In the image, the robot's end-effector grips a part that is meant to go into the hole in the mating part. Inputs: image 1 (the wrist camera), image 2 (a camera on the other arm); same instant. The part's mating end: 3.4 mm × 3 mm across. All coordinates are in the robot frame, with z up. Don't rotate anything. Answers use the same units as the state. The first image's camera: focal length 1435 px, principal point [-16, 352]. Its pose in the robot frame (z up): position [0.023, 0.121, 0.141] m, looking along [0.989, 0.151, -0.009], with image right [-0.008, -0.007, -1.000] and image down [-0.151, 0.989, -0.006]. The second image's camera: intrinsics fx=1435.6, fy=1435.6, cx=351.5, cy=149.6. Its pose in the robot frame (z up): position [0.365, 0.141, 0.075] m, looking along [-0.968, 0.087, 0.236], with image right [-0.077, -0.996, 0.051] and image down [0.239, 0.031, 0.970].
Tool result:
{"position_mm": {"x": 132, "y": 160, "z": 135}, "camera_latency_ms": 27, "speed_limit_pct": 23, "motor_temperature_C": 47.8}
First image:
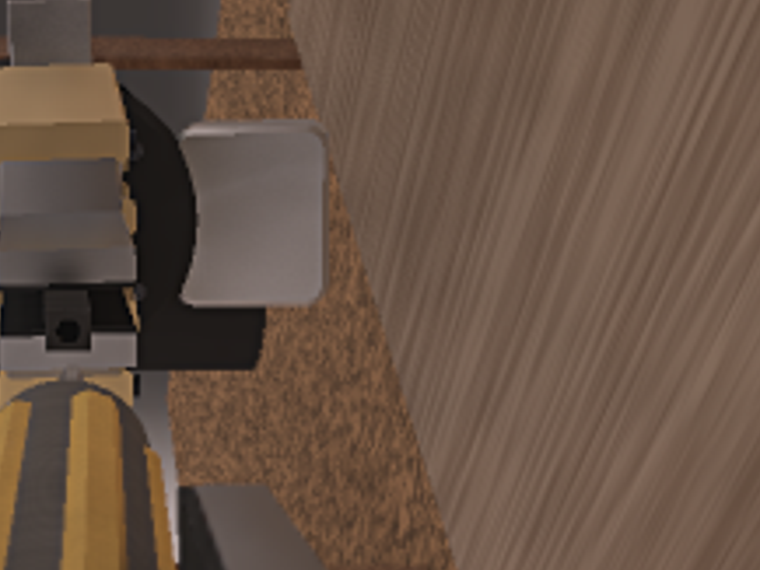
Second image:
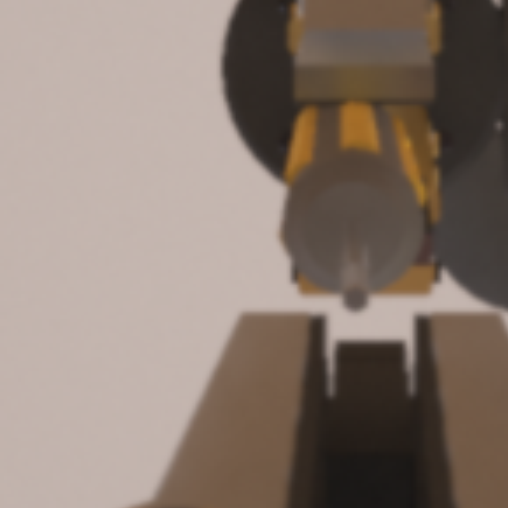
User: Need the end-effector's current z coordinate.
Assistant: 135
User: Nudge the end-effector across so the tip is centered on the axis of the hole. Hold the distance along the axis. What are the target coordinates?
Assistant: {"x": 132, "y": 158, "z": 135}
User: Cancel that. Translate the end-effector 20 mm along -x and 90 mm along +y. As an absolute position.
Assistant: {"x": 112, "y": 250, "z": 135}
